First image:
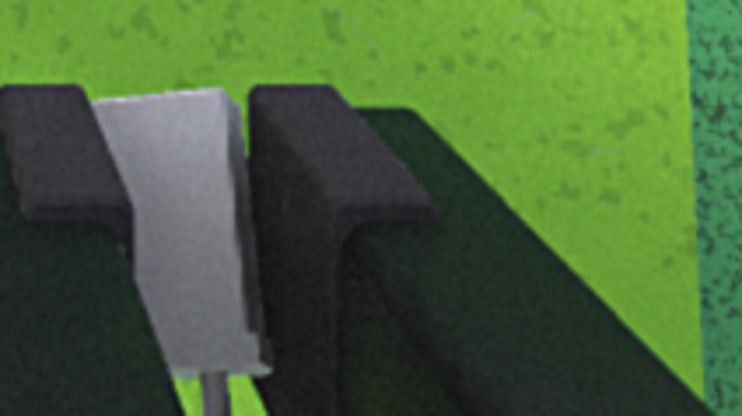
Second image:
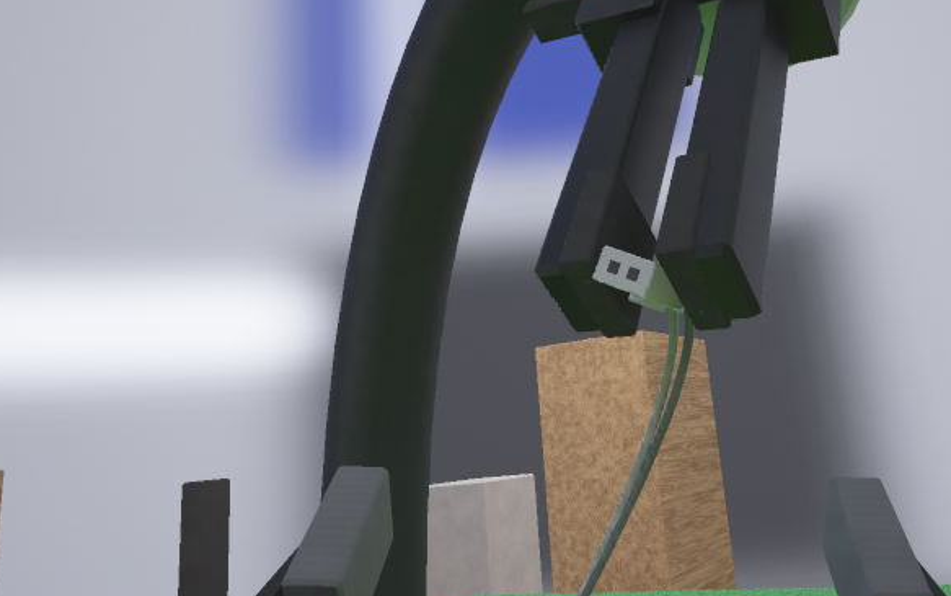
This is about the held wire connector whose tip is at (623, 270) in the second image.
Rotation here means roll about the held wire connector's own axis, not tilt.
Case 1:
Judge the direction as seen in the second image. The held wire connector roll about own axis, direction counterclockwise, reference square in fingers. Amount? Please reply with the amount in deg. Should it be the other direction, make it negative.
-24
